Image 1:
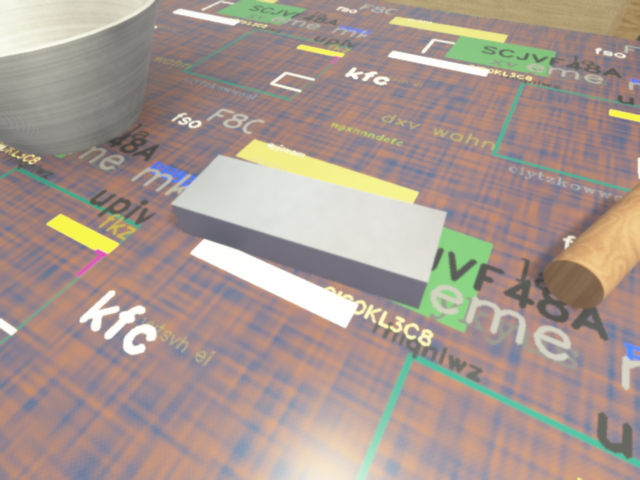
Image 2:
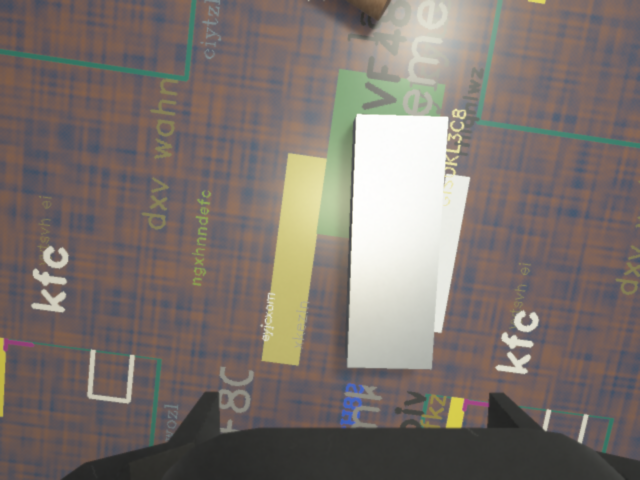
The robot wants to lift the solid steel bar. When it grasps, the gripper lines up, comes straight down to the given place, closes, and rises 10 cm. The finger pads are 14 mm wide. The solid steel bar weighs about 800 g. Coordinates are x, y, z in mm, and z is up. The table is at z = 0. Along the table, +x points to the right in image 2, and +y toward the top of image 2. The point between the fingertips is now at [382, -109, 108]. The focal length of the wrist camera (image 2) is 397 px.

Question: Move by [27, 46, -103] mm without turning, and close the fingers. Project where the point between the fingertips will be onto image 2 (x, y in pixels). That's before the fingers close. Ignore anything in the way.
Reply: [390, 218]

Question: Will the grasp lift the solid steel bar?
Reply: Yes
